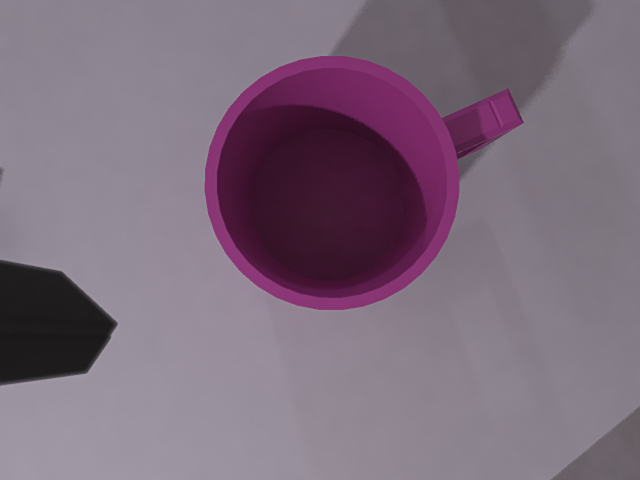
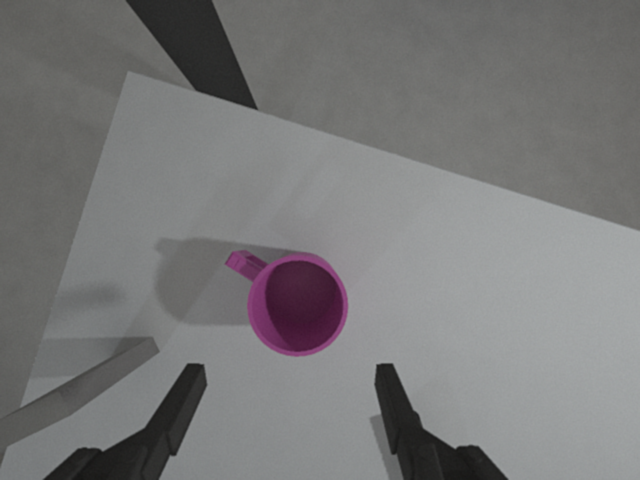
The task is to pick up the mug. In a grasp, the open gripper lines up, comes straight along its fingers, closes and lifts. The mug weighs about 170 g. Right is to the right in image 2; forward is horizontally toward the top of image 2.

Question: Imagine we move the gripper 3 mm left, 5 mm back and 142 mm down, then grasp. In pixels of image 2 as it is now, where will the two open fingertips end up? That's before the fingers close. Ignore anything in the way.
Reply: (260, 309) and (339, 309)

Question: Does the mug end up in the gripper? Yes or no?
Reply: Yes
